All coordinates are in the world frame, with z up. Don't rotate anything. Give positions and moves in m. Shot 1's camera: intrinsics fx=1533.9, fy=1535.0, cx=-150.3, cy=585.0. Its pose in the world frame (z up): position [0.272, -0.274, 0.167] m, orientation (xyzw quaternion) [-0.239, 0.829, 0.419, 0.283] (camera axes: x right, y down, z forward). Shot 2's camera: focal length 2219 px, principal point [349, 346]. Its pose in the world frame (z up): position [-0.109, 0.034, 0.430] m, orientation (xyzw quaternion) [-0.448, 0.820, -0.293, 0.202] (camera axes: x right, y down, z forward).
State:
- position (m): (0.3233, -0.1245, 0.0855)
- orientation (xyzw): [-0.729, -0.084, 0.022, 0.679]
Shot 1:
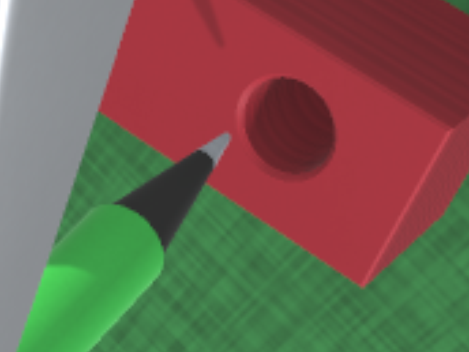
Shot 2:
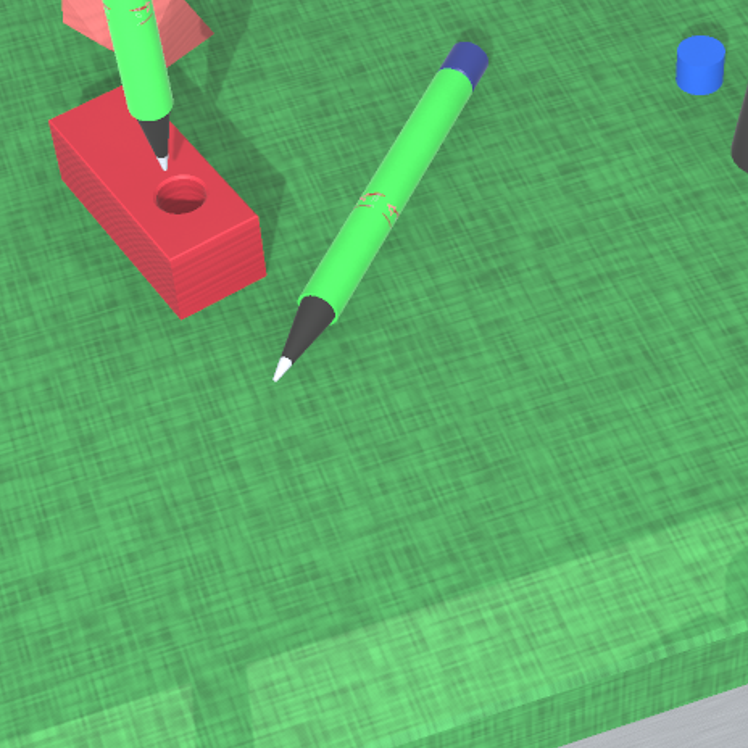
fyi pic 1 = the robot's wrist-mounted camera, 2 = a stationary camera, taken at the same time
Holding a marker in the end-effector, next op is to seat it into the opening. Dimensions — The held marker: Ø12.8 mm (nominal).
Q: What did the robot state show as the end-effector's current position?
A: (0.3233, -0.1245, 0.0855)
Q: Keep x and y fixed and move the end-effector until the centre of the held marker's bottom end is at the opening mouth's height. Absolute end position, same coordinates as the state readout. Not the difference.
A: (0.3233, -0.1245, 0.0785)
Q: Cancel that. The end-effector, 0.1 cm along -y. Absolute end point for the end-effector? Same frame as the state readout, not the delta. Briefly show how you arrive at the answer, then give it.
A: Now at (0.3233, -0.1245, 0.0855)
Move by (0.0000, -0.0010, 0.0000)
x: 0.3233 + 0.0000 = 0.3233
y: -0.1245 - 0.0010 = -0.1255
z: 0.0855 + 0.0000 = 0.0855
Answer: (0.3233, -0.1255, 0.0855)
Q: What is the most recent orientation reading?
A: [-0.729, -0.084, 0.022, 0.679]
